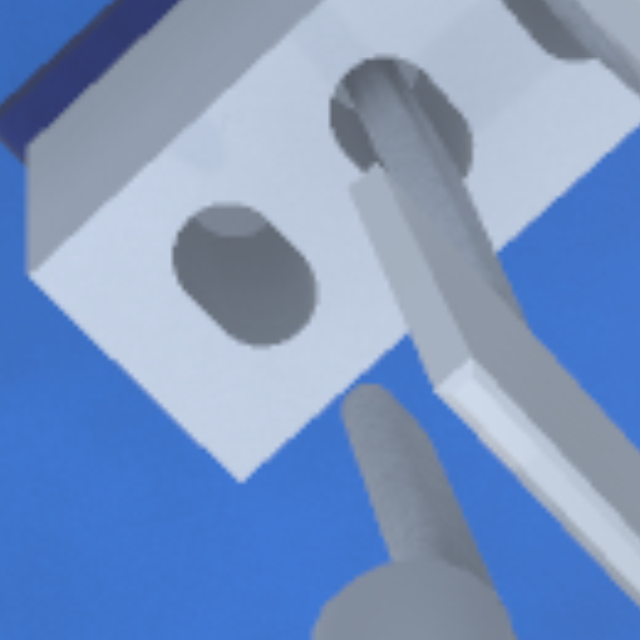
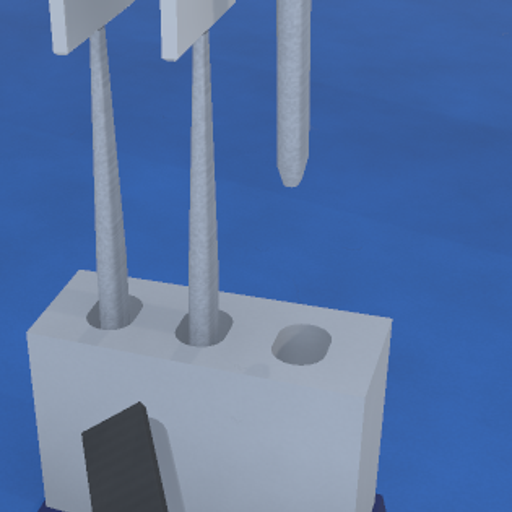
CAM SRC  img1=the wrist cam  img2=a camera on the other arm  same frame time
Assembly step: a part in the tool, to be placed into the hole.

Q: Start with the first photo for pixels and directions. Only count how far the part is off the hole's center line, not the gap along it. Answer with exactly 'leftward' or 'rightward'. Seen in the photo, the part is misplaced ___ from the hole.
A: rightward
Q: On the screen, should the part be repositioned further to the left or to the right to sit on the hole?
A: It should be repositioned further to the left.
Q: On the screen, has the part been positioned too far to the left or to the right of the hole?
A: It has been positioned too far to the right.
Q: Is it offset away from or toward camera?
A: Away
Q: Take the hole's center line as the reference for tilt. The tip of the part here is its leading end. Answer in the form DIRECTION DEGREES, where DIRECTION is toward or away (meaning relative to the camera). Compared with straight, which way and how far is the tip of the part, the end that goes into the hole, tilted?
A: away 2
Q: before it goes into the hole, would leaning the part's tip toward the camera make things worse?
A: no
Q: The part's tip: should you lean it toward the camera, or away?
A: toward
